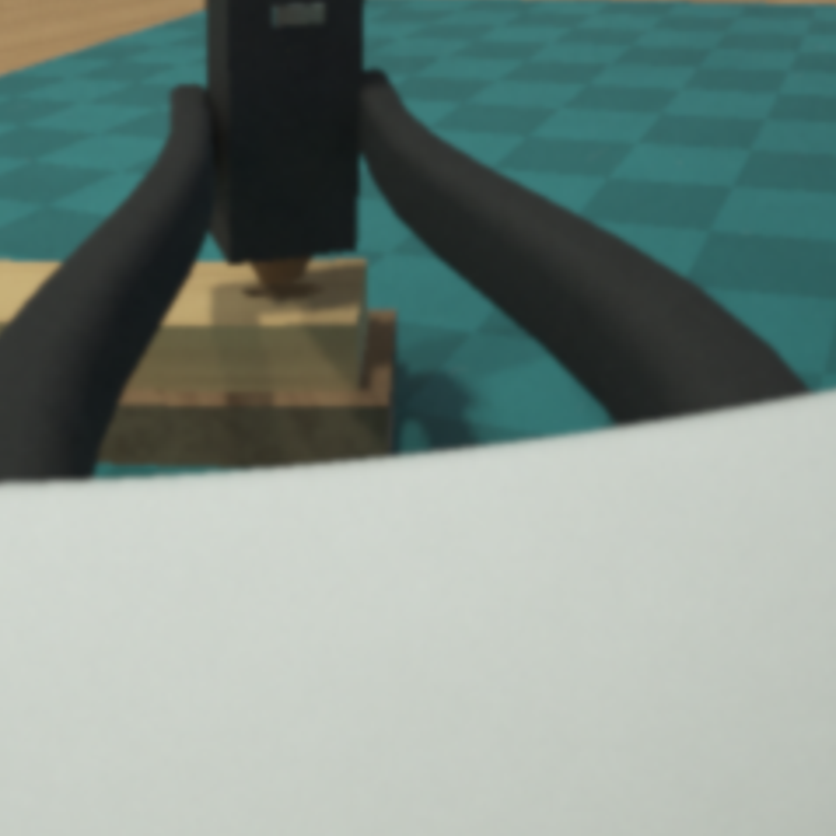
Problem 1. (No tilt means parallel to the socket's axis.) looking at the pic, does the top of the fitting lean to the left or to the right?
right
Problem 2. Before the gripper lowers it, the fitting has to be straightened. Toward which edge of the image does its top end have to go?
Left
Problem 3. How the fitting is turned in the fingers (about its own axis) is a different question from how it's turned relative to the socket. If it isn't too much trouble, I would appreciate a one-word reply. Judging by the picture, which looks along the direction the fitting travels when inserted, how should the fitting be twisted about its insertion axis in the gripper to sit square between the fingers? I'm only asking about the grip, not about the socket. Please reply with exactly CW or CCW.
CW
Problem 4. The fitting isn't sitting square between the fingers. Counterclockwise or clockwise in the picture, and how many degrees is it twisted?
Counterclockwise, 12°
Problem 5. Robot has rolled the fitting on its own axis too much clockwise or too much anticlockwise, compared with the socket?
anticlockwise
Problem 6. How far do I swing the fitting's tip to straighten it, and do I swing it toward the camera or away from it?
4°, toward the camera
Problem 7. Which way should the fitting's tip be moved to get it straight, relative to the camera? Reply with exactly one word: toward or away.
toward
